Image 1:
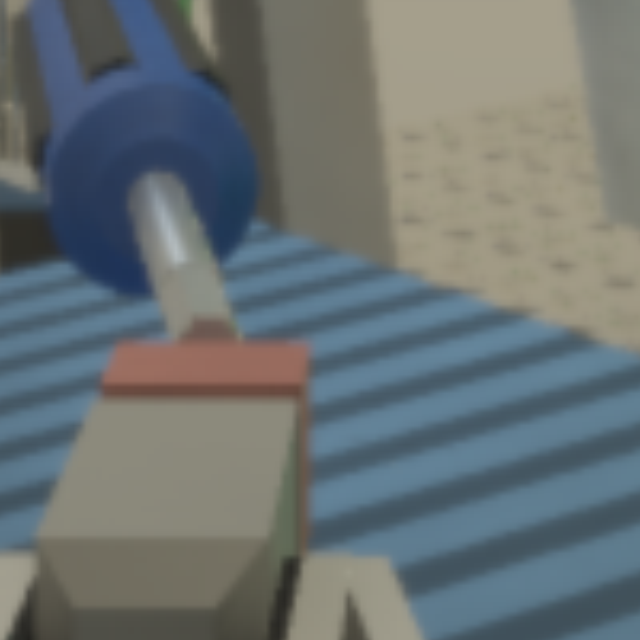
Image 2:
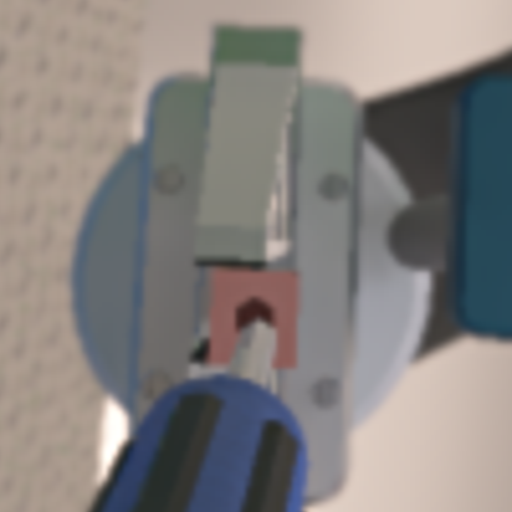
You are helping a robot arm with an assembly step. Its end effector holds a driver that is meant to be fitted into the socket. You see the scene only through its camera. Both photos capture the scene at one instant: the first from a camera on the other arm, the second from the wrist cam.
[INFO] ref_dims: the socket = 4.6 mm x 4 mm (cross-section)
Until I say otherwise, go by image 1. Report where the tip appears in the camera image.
[209, 345]
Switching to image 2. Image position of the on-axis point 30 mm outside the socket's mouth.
[250, 332]
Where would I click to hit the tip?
[258, 339]
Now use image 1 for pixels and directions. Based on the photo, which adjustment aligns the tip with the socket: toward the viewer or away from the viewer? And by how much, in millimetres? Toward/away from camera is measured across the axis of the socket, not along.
0.2 mm away
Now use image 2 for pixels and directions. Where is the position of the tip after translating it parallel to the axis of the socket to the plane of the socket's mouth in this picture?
[259, 334]
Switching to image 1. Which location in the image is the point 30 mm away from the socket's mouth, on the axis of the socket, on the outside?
[272, 238]
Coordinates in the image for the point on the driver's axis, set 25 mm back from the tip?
[168, 231]
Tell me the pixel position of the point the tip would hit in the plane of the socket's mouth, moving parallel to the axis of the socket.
[185, 420]
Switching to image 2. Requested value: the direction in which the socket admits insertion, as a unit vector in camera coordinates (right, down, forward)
[-0.04, 0.21, 0.98]
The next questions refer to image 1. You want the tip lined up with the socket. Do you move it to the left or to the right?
right
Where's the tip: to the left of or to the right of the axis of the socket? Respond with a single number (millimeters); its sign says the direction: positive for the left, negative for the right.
1.6
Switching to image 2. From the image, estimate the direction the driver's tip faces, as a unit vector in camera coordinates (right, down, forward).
[0.04, -0.01, 1.00]
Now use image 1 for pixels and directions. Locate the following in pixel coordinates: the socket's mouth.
[214, 432]
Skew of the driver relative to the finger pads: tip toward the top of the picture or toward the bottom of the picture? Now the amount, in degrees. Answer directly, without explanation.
1° up
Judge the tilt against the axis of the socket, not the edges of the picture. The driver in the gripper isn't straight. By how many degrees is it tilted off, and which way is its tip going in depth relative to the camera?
7°, tip toward the camera
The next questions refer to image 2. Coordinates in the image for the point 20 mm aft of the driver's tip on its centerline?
[239, 401]
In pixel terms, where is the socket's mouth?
[254, 319]
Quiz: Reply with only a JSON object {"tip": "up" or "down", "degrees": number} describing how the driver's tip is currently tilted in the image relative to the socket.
{"tip": "up", "degrees": 13}
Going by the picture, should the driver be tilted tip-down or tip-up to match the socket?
tip-down
